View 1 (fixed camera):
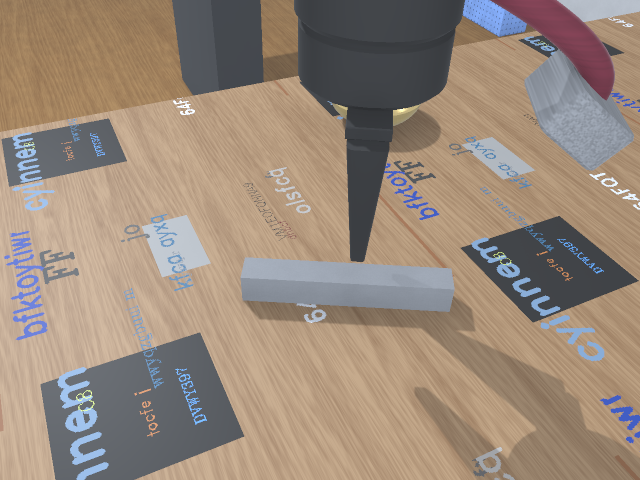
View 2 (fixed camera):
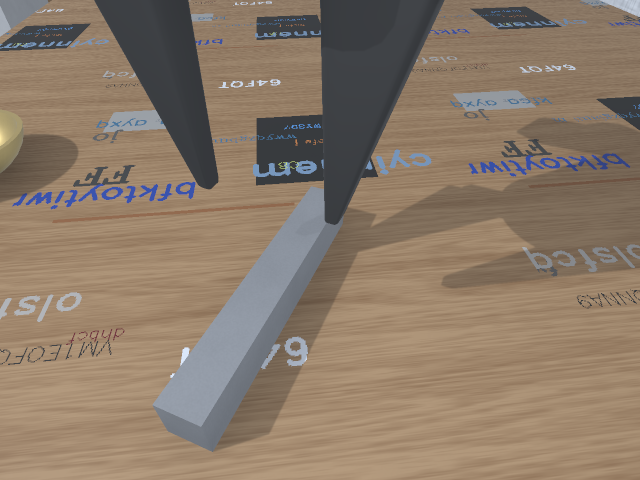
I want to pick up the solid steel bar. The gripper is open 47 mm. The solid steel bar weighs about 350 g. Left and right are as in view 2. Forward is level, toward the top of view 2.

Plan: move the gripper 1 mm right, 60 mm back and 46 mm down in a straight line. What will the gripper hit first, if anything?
The solid steel bar
